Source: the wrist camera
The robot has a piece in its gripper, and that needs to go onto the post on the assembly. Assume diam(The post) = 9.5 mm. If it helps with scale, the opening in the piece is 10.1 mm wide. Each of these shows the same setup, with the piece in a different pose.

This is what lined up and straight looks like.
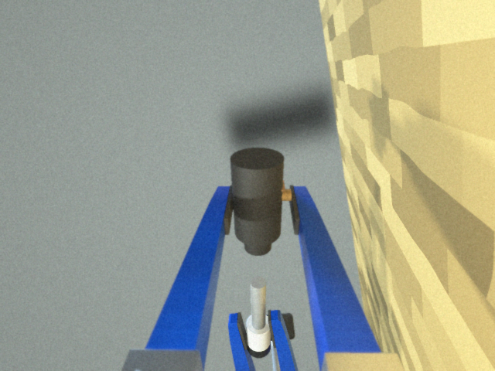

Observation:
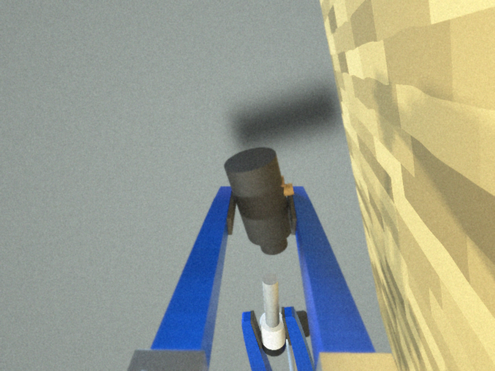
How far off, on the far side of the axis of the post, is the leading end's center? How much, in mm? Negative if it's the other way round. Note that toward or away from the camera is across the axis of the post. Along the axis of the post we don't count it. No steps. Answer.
+1.3
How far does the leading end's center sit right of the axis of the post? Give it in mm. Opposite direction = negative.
+3.4
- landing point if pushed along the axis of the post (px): [275, 277]

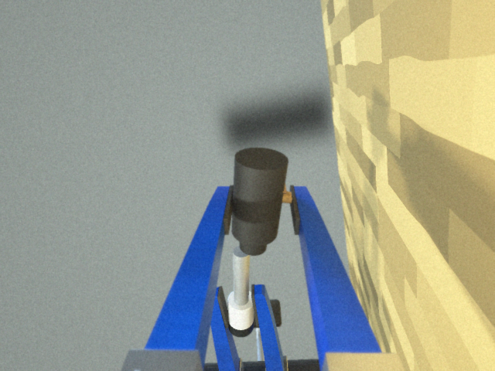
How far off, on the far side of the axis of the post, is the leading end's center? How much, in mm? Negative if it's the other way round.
+1.2
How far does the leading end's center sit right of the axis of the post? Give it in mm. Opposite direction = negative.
+6.4
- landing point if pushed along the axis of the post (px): [252, 250]

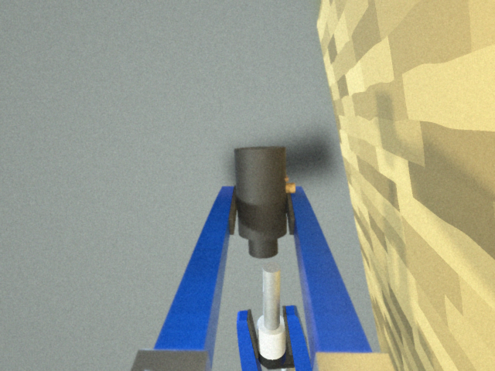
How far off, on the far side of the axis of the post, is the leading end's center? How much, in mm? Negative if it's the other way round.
-0.2
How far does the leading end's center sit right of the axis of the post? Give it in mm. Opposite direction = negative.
-4.3
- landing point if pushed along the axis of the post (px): [263, 267]

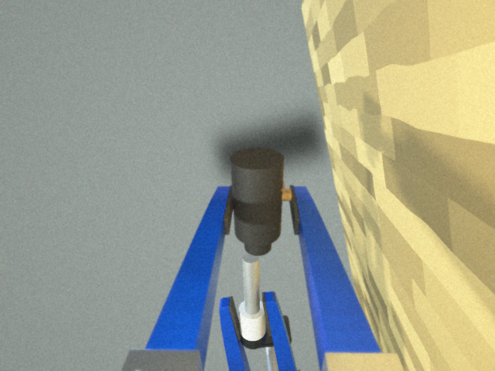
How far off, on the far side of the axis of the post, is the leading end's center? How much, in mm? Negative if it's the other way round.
-0.1
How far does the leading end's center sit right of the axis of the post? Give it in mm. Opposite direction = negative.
+4.2
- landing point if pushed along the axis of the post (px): [258, 257]

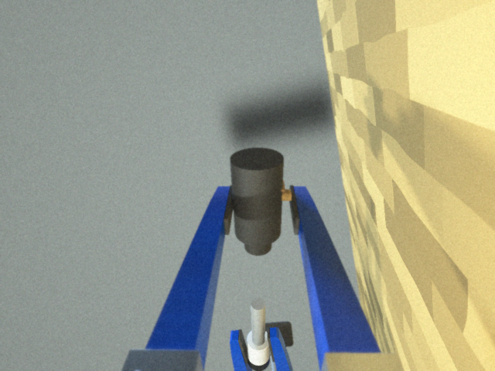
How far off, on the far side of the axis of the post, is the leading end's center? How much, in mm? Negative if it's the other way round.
-0.1
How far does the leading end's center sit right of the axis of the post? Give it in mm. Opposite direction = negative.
+0.3
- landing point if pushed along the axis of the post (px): [258, 303]

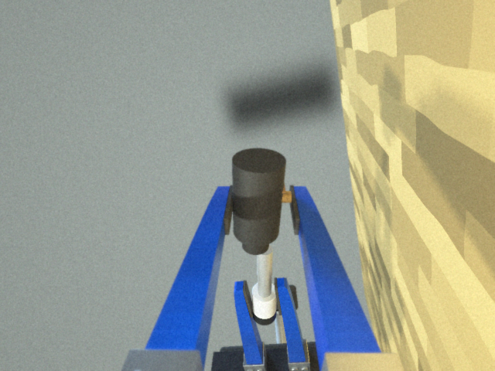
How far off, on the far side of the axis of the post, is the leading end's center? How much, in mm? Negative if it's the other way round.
-5.1
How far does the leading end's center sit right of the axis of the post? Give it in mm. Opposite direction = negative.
-5.5
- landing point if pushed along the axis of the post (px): [255, 255]
